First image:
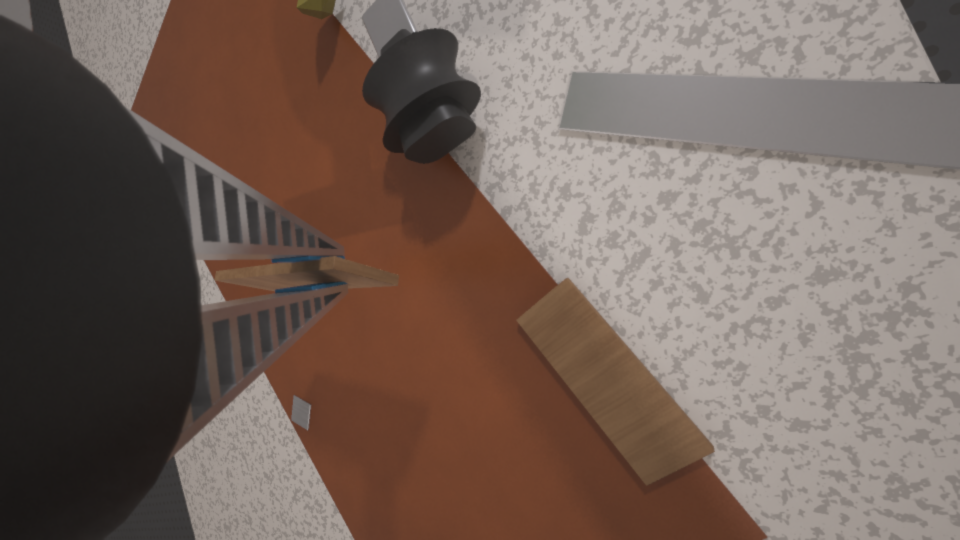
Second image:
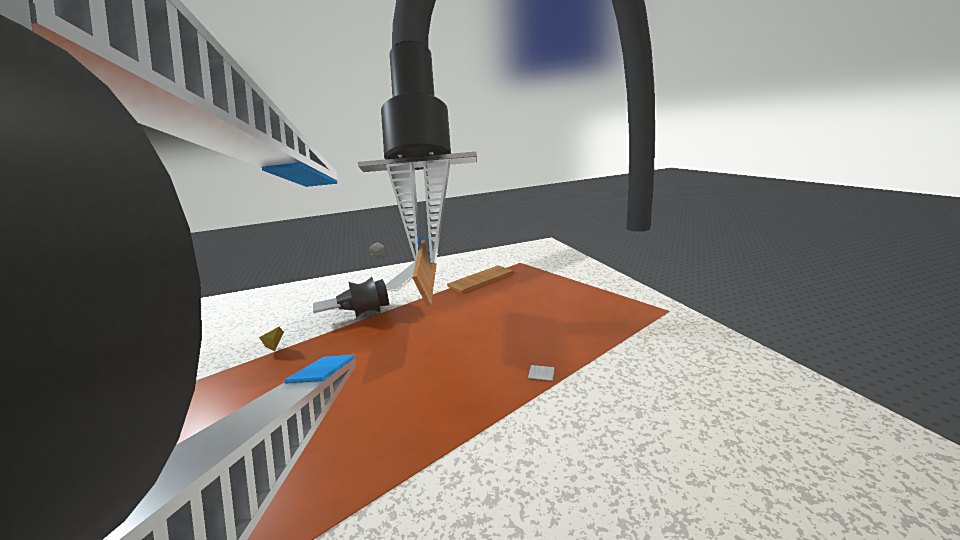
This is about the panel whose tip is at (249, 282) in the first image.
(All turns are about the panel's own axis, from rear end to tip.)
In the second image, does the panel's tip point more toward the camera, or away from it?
Toward
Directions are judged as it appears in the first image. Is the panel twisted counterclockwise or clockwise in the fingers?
Clockwise
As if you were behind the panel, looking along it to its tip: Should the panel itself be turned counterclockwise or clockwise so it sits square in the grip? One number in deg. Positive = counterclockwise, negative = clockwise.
+16.7
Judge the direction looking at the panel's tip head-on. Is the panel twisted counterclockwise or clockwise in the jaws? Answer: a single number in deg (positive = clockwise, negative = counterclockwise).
-16.7
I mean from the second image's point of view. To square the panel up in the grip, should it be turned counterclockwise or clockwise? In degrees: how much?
16.7 deg clockwise
